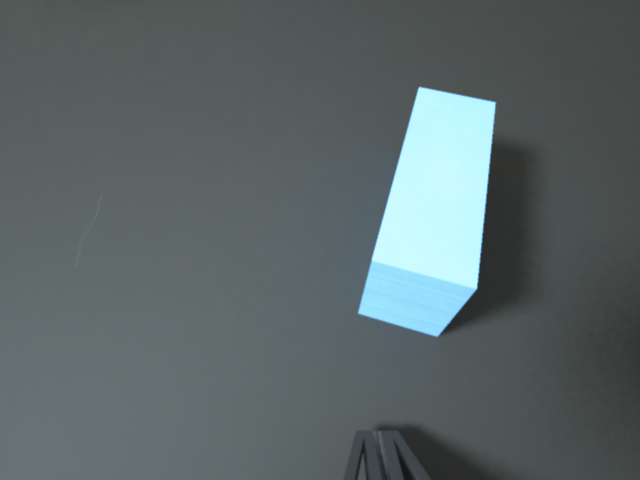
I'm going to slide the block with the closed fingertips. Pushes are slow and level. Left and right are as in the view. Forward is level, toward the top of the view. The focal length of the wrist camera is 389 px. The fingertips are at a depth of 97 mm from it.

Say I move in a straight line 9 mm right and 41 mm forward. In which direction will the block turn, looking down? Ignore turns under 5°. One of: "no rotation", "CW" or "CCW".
no rotation

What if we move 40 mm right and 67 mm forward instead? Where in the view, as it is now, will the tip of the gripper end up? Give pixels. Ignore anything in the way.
[476, 220]

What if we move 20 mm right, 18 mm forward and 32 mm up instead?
[487, 323]

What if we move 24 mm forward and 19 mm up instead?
[379, 316]
